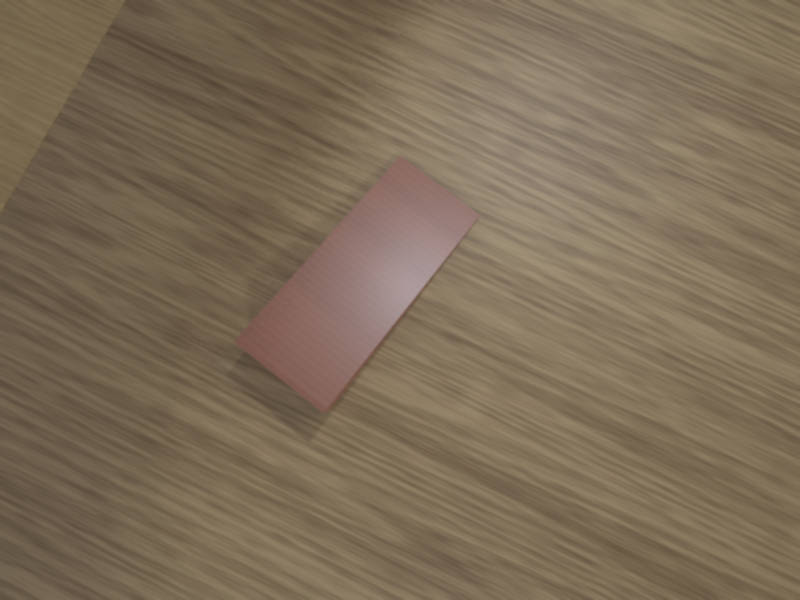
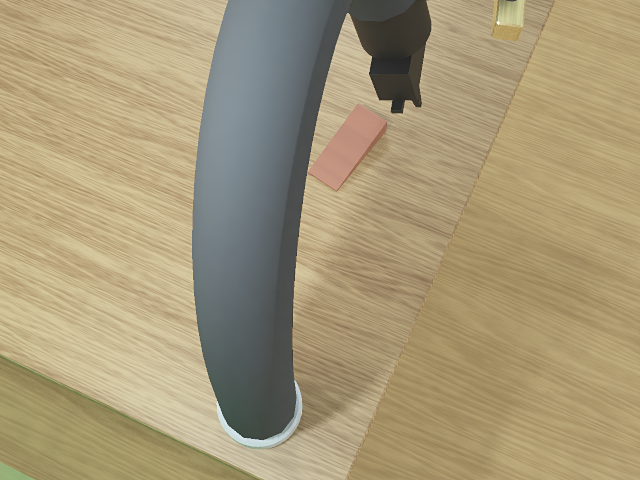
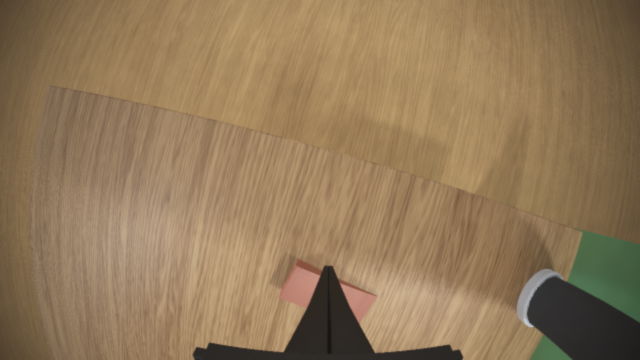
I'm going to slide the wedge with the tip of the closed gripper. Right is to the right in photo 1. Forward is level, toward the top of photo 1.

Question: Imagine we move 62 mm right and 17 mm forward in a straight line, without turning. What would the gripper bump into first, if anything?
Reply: Nothing
